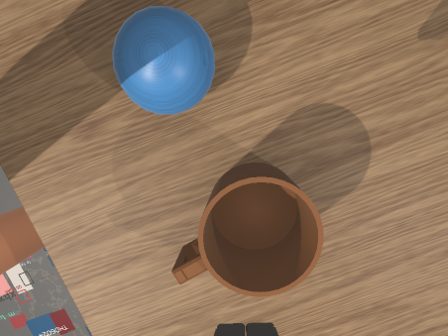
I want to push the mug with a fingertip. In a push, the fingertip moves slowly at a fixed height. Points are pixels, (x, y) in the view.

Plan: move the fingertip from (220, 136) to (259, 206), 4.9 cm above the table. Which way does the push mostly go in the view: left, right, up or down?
down

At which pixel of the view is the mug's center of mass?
(250, 222)

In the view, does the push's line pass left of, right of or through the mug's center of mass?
Right of it

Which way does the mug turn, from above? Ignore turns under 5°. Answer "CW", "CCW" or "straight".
CW
